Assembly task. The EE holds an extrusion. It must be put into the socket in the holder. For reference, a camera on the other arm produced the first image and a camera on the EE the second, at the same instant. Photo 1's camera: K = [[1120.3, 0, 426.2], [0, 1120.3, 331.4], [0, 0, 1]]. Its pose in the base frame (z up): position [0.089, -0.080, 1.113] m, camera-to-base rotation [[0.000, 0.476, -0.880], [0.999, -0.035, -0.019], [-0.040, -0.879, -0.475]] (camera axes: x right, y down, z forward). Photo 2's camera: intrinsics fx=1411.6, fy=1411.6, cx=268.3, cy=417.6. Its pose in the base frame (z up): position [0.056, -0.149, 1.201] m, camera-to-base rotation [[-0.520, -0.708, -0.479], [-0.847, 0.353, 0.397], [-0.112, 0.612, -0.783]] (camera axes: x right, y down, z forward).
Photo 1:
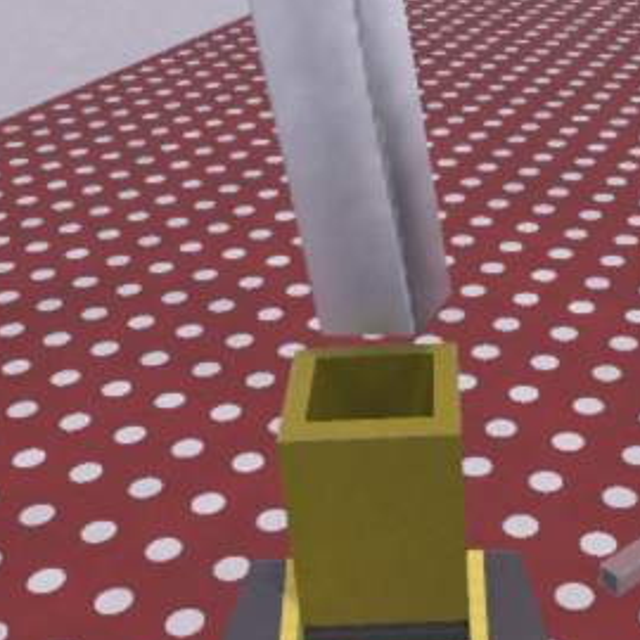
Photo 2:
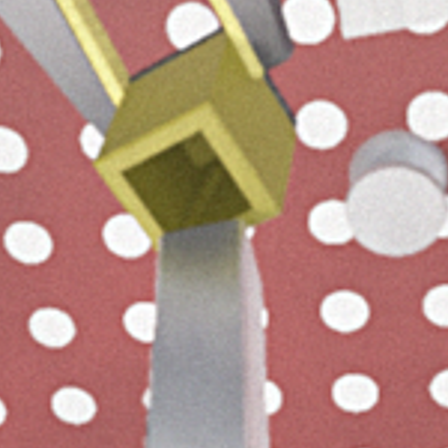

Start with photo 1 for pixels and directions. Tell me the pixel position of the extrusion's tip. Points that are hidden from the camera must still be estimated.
[387, 311]

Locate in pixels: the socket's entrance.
[372, 385]

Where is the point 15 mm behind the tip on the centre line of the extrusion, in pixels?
[358, 159]

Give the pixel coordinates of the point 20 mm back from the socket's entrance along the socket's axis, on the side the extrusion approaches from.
[353, 176]

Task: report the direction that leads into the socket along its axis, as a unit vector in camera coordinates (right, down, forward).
[0.05, 0.88, 0.48]

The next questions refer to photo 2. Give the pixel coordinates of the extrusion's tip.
[210, 263]

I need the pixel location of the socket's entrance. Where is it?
[186, 190]

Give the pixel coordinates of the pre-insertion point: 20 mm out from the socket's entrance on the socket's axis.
[157, 284]

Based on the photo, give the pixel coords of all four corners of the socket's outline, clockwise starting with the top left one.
[119, 172], [201, 128], [254, 207], [173, 247]

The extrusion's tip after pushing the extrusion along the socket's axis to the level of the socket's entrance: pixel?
[214, 249]

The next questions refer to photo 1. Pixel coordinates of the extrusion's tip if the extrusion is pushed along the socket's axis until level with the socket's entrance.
[389, 342]

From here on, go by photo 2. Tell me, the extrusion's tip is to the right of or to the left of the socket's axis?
right

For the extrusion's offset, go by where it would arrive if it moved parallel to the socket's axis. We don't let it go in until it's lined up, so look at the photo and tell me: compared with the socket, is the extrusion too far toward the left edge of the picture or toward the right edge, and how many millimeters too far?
Toward the right edge, 4.9 mm

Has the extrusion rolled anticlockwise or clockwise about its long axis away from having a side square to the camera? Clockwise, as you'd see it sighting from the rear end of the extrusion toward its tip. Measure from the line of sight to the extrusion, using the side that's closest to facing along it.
anticlockwise

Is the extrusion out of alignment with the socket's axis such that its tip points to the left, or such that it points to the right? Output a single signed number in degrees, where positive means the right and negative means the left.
-7

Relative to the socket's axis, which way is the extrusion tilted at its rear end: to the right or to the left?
right

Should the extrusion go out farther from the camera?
No

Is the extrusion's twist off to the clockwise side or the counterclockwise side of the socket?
clockwise

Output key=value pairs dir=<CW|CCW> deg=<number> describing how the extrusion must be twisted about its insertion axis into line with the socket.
dir=CCW deg=19
